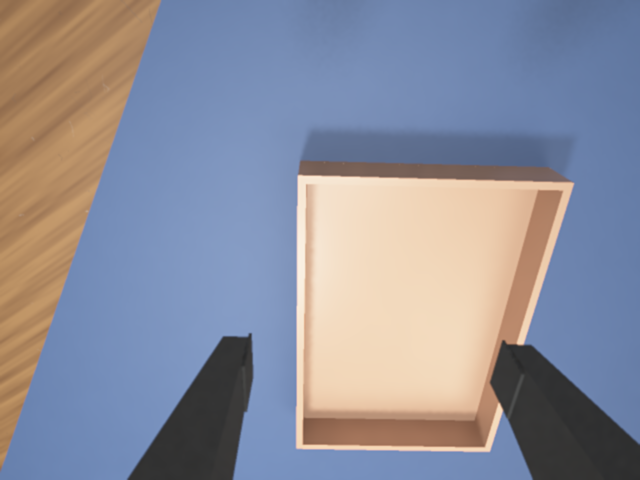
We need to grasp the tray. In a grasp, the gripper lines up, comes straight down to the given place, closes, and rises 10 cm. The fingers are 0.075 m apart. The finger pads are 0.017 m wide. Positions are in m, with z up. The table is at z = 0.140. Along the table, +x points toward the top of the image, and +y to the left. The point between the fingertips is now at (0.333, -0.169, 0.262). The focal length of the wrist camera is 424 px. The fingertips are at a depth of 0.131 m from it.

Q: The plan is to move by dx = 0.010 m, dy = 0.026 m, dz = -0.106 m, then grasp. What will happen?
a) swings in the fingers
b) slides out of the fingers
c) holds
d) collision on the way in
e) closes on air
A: c

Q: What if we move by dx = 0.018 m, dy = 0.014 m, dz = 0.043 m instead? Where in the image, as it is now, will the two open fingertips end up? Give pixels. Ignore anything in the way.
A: (147, 435) and (524, 444)
